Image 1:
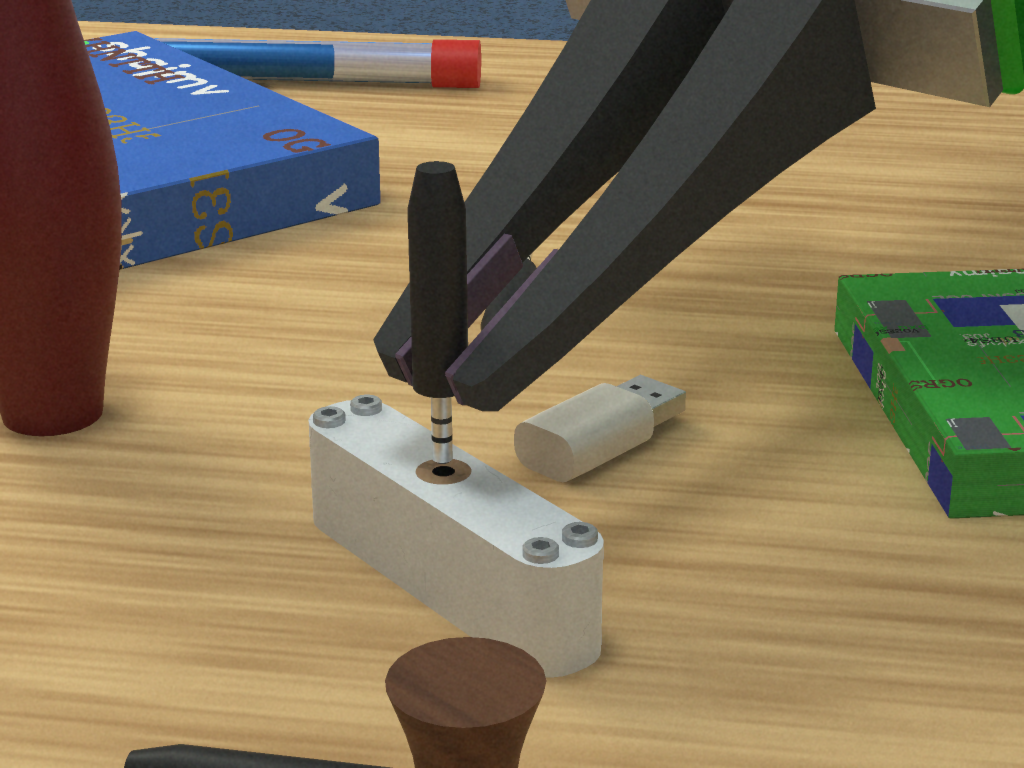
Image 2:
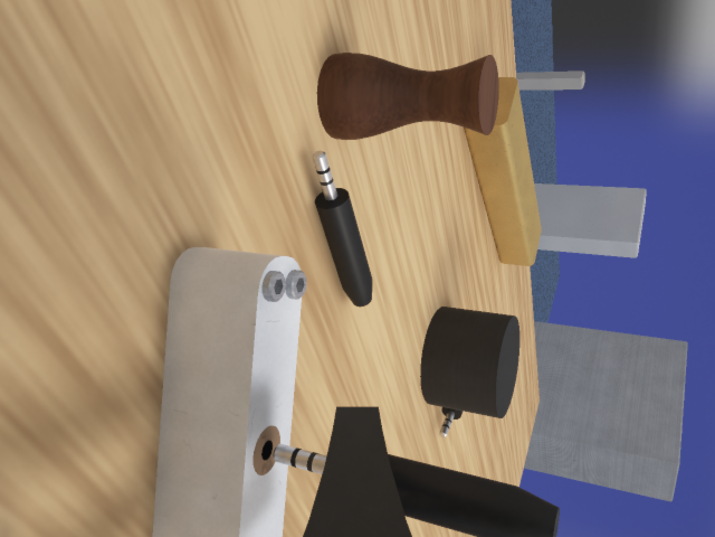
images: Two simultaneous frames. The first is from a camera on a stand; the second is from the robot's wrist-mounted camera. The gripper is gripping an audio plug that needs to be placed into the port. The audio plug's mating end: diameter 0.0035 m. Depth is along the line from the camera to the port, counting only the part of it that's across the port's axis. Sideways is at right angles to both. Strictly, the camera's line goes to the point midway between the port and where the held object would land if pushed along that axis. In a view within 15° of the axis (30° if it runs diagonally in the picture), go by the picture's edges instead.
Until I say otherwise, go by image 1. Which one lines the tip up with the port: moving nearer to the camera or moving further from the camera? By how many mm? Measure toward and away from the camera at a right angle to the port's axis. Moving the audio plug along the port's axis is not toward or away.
0.1 mm further
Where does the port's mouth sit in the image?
x=443, y=471
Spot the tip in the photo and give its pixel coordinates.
x=442, y=460
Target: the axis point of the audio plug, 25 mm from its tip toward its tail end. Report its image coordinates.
x=439, y=325
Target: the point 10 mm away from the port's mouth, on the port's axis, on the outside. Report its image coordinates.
x=442, y=418
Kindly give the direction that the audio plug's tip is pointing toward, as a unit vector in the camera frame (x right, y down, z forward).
[0.01, 0.91, 0.42]
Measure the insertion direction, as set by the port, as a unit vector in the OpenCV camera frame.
[0.00, 0.91, 0.42]
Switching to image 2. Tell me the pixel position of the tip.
x=276, y=452
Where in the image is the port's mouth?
x=267, y=450
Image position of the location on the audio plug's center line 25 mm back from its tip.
x=397, y=484
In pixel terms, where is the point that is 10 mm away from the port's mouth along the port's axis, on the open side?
x=312, y=461
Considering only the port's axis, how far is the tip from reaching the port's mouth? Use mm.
2.1 mm
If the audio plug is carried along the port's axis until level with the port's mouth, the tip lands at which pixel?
x=267, y=449
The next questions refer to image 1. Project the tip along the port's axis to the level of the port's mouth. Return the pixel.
x=442, y=471
